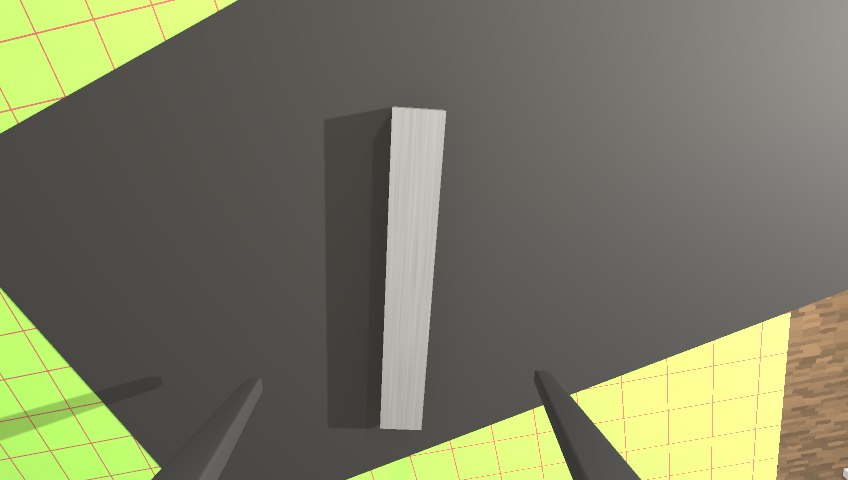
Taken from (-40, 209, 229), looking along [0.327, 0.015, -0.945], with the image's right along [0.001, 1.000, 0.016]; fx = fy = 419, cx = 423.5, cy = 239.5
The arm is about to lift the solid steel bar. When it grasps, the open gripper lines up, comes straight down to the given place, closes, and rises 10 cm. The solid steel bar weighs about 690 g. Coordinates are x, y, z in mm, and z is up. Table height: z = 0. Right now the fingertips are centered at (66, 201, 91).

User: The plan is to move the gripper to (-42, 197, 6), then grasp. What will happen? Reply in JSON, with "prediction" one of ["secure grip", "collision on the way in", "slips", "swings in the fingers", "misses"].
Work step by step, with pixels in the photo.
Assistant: Open fingertips: (286, 94) and (500, 89)
Their height above the table: 6 mm
Way in: clear.
Between the pads: nothing. They close 4 mm to the side of it.
Answer: {"prediction": "misses"}
